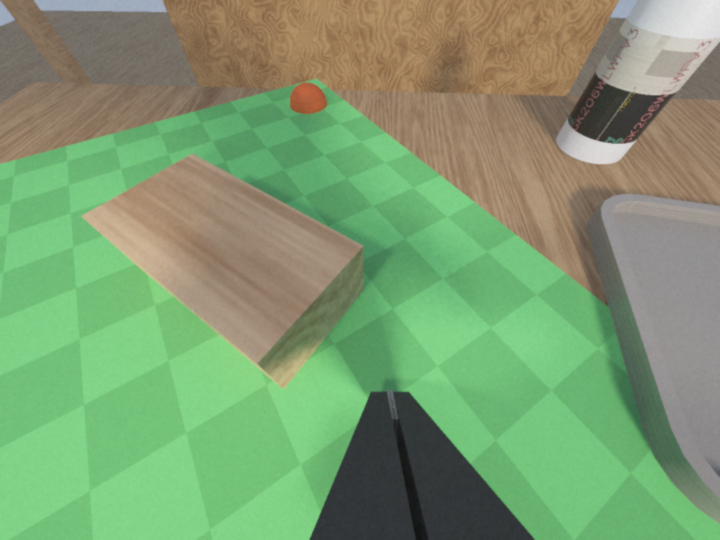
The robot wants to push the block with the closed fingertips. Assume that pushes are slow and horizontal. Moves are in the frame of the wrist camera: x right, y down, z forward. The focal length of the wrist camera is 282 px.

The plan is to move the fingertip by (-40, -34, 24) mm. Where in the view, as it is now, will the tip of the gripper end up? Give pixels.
(296, 303)

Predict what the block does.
It slides along with almost no turn.

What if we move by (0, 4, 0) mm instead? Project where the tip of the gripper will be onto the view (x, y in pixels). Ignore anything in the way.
(389, 412)
